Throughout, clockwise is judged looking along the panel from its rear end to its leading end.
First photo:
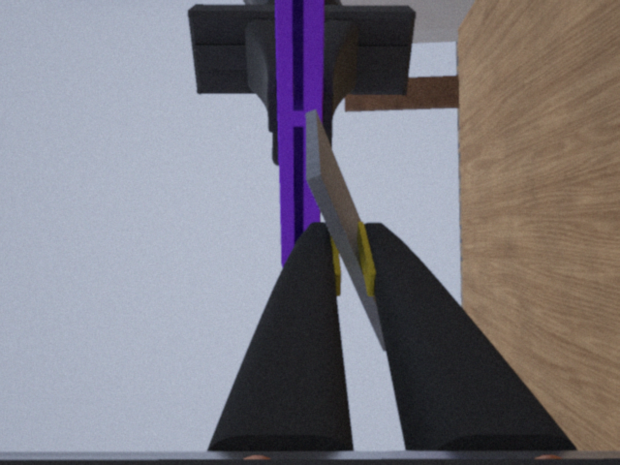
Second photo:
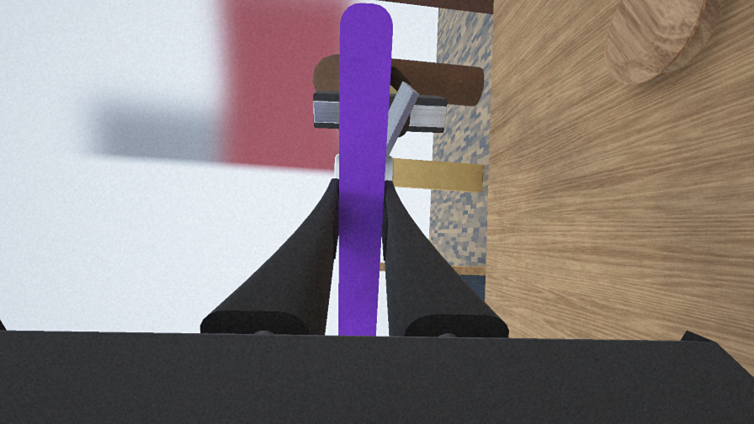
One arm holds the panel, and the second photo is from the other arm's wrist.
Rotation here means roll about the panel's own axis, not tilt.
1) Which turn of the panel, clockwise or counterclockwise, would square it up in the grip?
Clockwise
